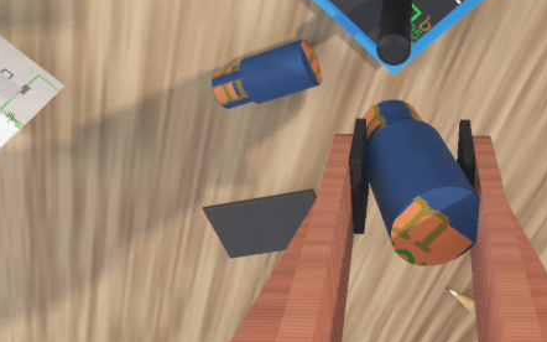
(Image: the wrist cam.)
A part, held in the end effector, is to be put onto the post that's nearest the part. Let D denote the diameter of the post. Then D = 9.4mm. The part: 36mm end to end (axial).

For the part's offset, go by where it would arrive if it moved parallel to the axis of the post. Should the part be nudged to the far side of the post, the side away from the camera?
No
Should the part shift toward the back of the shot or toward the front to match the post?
Toward the front
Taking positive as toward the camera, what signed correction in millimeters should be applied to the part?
+3.6 mm
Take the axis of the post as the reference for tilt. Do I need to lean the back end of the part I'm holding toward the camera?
No.
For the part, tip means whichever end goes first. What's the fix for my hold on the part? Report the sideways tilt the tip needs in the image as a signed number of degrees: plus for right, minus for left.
15.9°
